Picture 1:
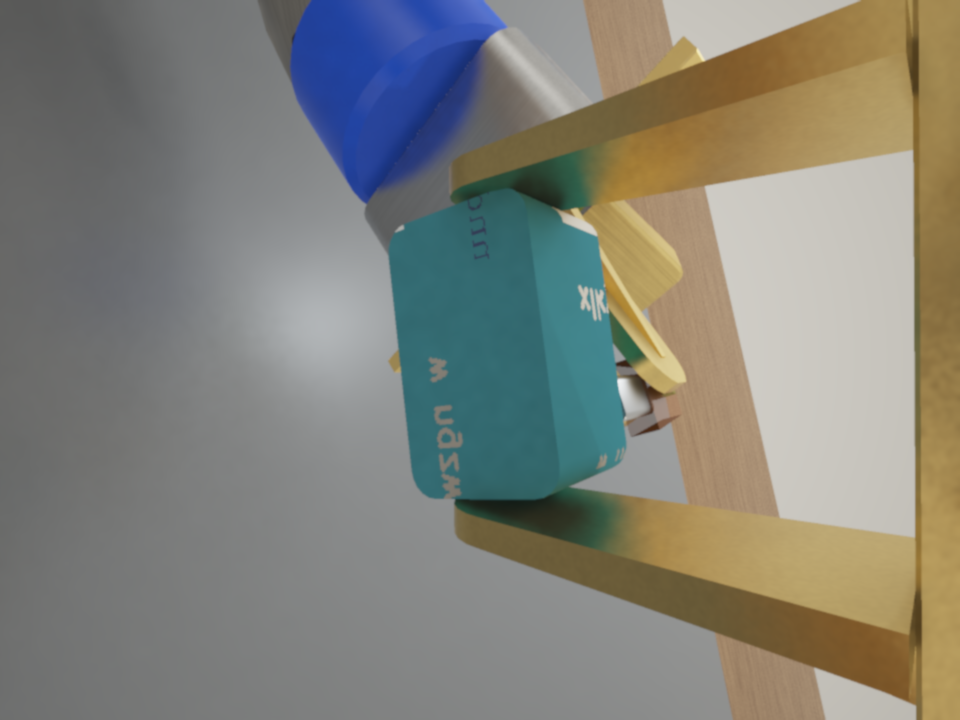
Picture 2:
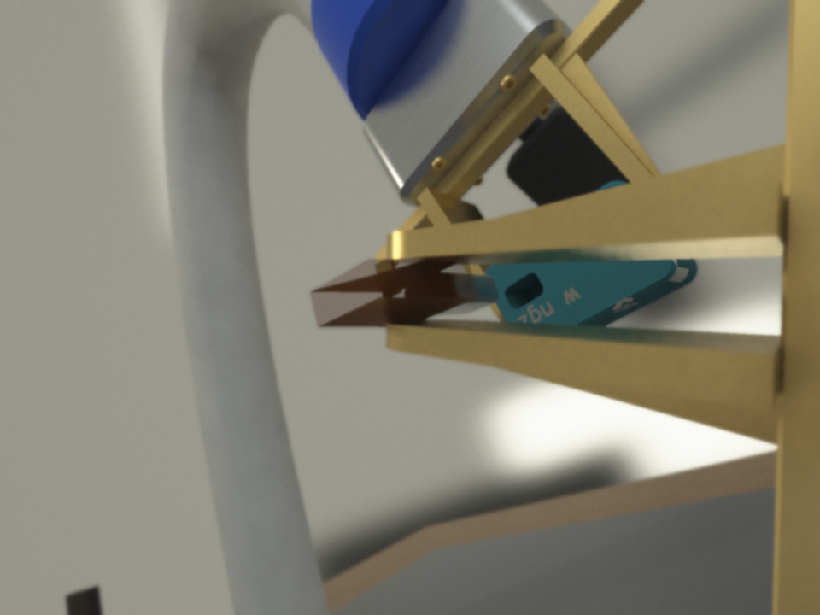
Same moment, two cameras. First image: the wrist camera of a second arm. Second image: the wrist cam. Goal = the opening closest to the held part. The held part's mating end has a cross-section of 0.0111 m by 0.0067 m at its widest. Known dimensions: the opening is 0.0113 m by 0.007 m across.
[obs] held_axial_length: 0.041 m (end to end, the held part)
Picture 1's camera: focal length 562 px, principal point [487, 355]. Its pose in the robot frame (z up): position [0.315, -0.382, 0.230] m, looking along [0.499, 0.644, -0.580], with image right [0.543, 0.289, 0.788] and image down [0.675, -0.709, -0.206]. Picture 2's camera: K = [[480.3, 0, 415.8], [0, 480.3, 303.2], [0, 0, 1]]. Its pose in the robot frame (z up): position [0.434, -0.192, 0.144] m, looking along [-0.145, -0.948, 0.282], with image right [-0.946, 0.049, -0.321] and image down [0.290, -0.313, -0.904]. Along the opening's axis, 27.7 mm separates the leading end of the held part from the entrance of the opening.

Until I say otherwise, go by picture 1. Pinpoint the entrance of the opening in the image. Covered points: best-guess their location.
[563, 418]

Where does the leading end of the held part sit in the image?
[608, 401]

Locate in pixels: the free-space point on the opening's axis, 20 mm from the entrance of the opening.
[604, 409]

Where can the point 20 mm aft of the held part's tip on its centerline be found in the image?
[638, 395]

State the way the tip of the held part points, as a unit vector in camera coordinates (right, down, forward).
[-0.57, 0.00, -0.82]

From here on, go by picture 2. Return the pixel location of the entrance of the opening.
[523, 291]

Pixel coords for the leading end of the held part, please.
[477, 294]

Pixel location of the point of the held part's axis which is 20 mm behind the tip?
[423, 294]

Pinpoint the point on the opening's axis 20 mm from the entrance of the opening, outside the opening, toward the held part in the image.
[485, 290]

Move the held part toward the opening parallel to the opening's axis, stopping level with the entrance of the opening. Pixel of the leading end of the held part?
[531, 295]

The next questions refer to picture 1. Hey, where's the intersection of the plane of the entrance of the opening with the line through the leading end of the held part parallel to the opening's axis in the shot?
[552, 411]

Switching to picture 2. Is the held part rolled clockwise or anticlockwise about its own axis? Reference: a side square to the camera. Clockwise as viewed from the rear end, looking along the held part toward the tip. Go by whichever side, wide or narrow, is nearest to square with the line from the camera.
anticlockwise

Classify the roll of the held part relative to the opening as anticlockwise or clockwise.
clockwise

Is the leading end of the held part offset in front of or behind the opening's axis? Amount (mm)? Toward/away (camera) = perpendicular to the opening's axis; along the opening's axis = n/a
2 mm in front

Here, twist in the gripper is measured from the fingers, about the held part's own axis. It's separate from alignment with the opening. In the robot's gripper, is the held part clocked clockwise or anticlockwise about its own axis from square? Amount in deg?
20° anticlockwise

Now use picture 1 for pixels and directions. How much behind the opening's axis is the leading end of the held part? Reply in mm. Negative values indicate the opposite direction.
2

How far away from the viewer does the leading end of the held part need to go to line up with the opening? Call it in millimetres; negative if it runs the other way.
-2

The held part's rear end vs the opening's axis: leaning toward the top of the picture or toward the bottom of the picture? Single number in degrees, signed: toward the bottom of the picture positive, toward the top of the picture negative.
0
